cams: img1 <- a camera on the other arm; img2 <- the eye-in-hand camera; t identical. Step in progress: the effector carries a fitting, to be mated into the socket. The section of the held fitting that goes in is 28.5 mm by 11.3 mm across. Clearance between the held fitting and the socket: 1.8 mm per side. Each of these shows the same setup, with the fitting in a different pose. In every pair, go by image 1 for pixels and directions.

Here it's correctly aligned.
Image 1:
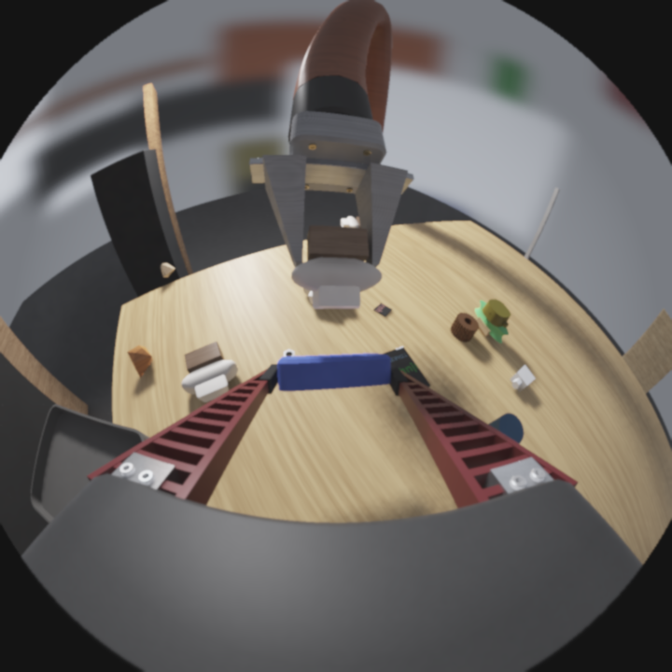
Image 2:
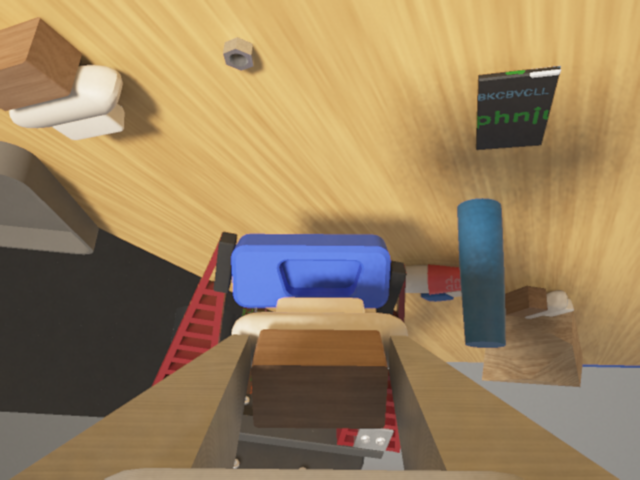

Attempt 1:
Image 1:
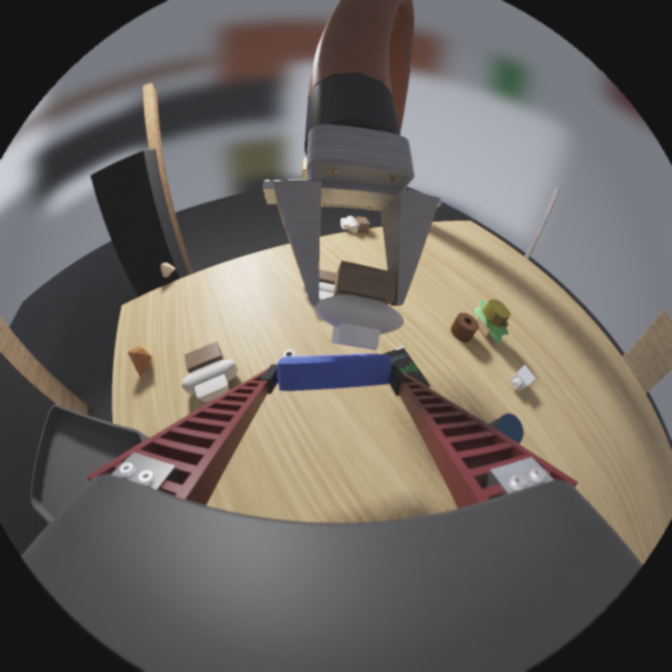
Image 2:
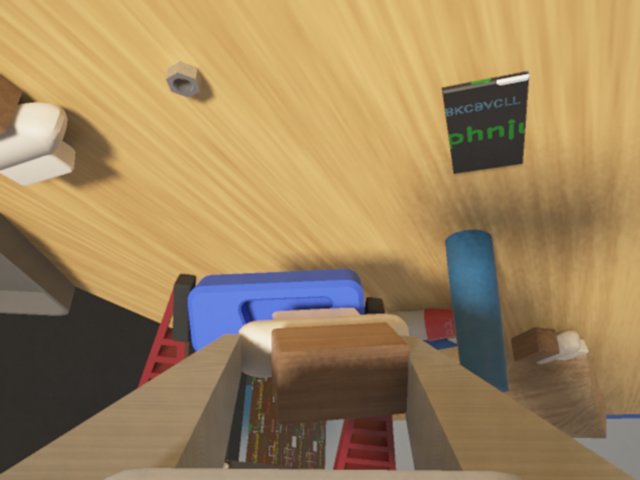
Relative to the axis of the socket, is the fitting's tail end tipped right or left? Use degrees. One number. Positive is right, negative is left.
10.0

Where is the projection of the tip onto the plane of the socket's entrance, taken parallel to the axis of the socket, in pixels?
[356, 355]

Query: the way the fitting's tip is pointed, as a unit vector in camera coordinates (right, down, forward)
[-0.15, 0.99, -0.07]

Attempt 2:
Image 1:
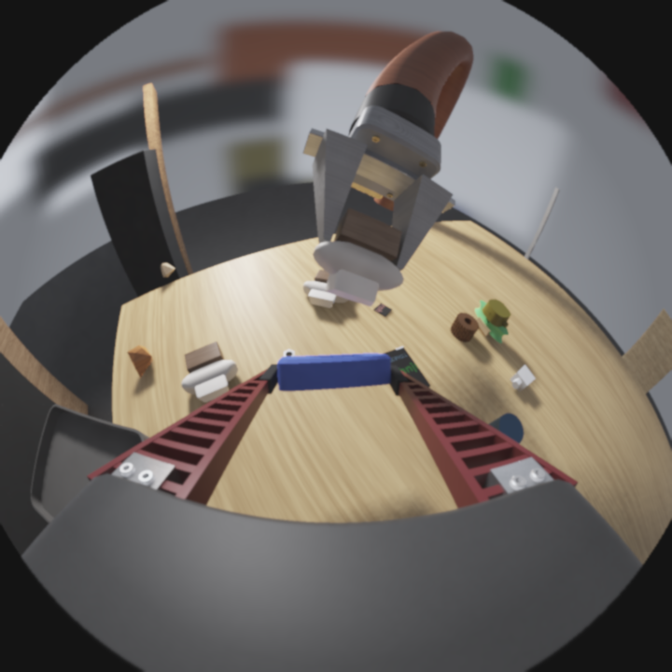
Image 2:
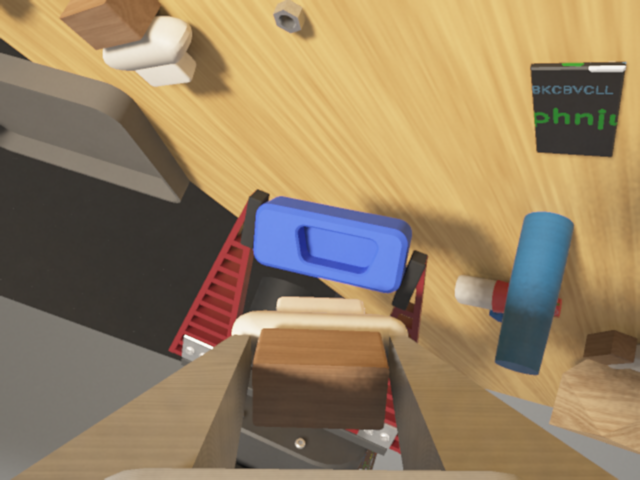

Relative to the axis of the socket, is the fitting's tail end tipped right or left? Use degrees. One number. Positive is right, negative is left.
16.2

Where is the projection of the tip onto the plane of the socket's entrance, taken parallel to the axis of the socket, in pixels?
[353, 356]

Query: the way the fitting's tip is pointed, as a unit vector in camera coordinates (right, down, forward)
[-0.26, 0.96, -0.06]

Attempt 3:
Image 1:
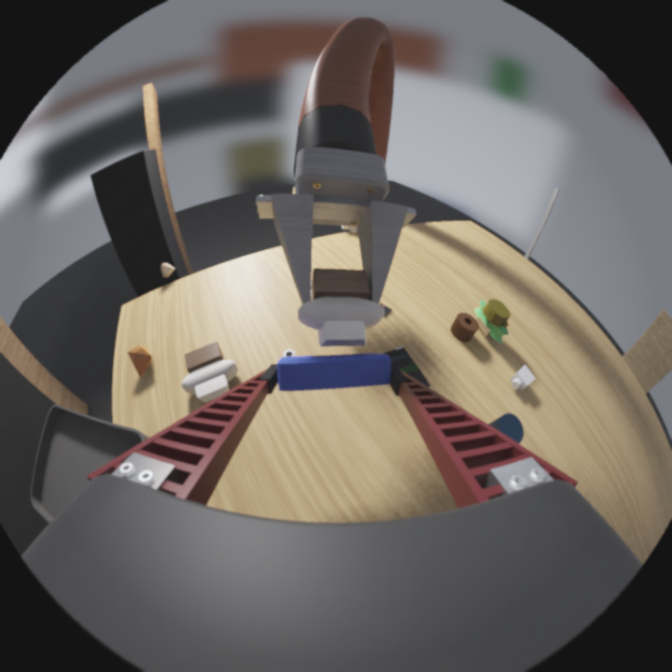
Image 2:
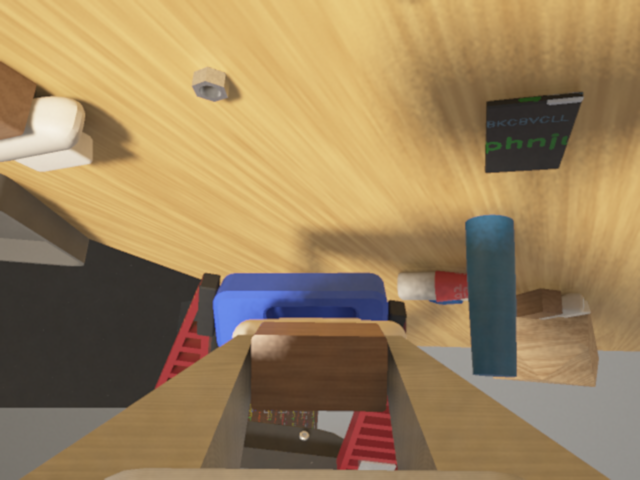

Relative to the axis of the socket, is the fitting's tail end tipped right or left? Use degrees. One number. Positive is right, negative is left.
-3.3

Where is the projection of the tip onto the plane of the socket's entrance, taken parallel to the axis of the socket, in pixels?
[344, 355]

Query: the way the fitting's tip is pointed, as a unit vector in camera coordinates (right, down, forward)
[0.07, 0.93, -0.35]

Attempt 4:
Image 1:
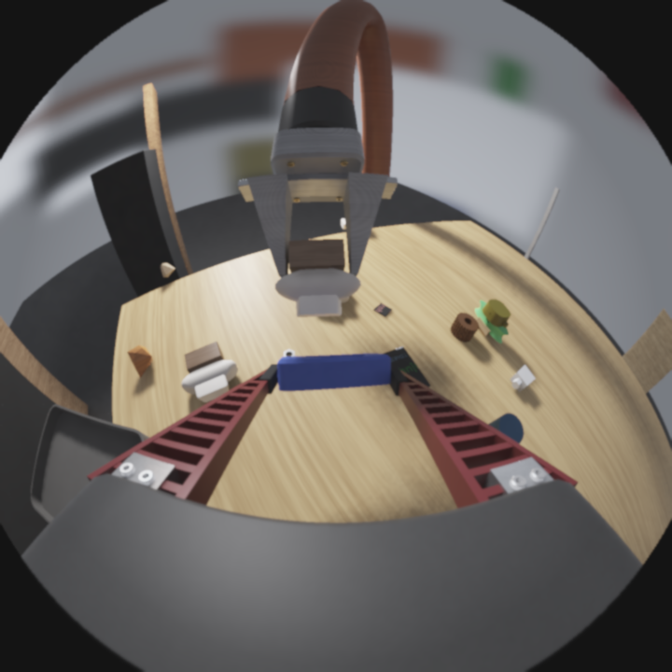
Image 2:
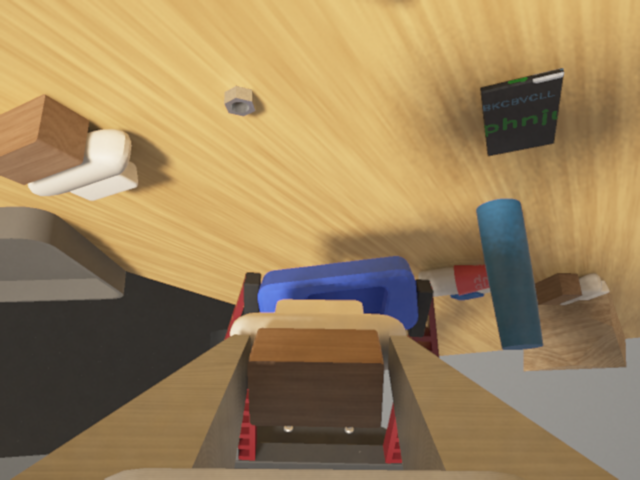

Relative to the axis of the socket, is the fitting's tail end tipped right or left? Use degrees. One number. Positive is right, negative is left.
-0.9

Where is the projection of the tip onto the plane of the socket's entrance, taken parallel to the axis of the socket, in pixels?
[320, 355]

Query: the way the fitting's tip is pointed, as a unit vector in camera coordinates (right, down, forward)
[0.05, 1.00, -0.02]
